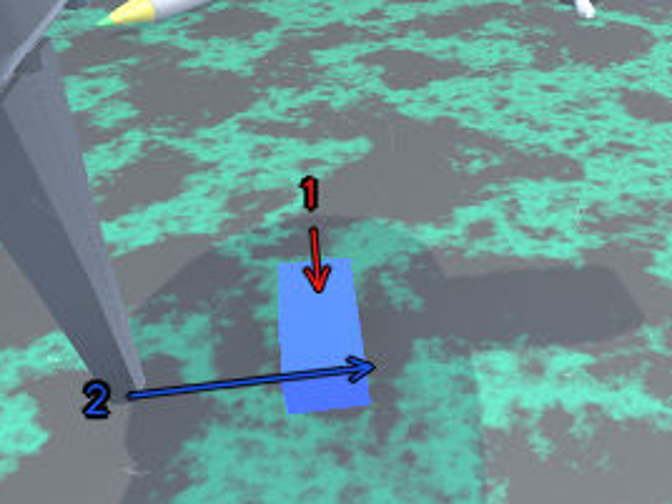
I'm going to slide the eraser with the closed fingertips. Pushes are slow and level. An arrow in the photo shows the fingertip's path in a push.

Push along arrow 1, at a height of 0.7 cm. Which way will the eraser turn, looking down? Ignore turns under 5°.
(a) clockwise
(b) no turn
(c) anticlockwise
b
